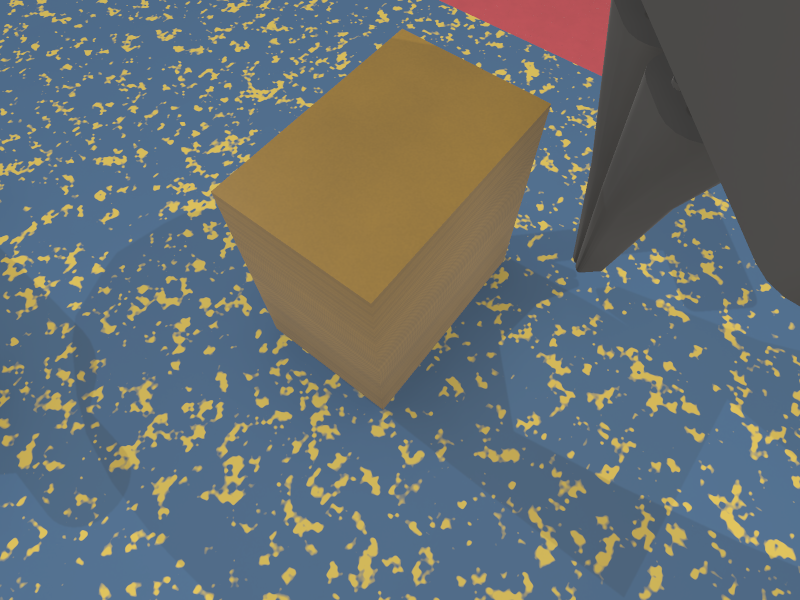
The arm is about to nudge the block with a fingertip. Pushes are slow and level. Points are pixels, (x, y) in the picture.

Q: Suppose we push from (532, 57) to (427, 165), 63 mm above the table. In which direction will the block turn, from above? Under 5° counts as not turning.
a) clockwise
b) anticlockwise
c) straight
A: c
